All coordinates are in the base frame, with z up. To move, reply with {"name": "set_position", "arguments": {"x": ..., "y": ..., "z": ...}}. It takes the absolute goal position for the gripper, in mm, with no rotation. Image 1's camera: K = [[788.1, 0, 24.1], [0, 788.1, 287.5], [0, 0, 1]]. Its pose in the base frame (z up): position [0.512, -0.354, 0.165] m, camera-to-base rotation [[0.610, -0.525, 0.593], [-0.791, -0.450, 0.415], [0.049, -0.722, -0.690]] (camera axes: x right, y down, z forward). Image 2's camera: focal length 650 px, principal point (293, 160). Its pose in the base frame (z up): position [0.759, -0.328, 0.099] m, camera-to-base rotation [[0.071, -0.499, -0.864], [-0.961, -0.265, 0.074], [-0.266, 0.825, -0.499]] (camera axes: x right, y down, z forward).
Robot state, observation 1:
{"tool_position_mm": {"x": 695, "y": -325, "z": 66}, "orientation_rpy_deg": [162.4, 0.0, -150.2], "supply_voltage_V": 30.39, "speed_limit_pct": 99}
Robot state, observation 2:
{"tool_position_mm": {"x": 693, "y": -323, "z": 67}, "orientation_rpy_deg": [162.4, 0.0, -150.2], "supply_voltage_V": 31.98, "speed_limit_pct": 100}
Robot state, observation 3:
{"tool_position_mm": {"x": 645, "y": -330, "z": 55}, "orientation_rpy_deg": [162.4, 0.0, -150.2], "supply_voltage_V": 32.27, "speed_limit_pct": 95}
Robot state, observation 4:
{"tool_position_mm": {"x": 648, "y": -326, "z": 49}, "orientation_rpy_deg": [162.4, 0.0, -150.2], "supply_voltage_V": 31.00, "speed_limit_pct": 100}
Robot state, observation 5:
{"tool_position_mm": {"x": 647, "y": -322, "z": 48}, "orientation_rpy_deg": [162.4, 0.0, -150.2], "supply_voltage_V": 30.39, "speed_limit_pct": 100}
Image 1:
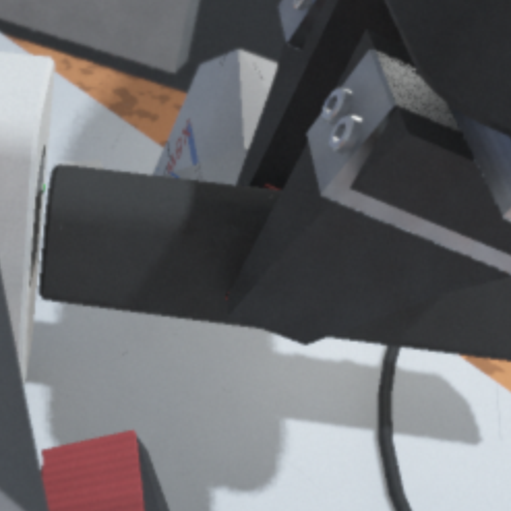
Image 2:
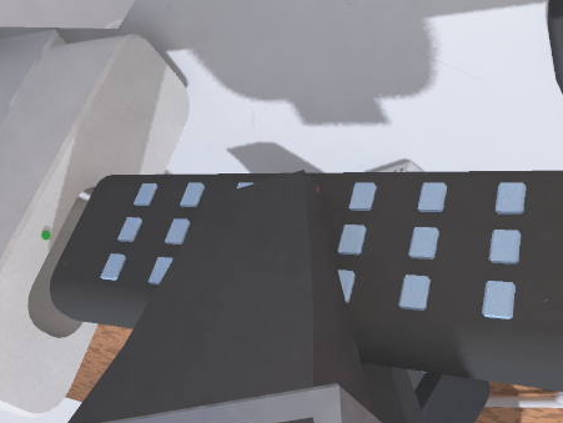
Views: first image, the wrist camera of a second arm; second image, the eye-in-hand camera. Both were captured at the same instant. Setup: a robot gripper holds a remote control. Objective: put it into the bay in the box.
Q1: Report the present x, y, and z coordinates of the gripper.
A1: {"x": 647, "y": -322, "z": 48}
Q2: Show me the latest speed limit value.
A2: 100%
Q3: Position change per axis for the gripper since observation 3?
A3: {"x": 2, "y": 8, "z": -7}
